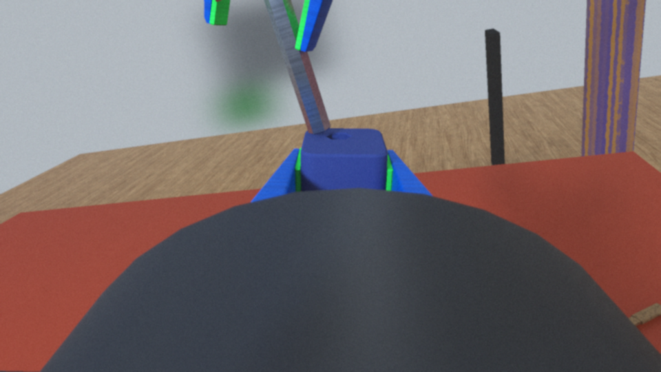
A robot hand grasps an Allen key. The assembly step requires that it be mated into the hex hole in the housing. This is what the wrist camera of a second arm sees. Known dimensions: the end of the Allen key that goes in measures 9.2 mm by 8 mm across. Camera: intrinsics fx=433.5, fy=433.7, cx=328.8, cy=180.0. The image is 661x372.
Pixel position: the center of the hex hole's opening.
(338, 135)
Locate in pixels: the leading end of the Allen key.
(320, 130)
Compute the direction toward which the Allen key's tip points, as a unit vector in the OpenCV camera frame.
[0.30, 0.89, 0.35]
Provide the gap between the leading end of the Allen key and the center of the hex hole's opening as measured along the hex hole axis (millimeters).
1.8
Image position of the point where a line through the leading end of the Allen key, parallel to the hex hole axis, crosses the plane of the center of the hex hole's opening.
(320, 135)
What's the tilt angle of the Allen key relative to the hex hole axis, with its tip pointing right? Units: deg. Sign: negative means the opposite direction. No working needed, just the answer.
17.6
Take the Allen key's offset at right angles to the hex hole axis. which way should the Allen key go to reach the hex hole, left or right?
right
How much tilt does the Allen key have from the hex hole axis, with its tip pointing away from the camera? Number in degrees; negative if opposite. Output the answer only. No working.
-1.1
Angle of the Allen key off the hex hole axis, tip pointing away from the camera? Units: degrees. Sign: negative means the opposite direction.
-1.1
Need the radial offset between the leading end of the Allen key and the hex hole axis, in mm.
7.2
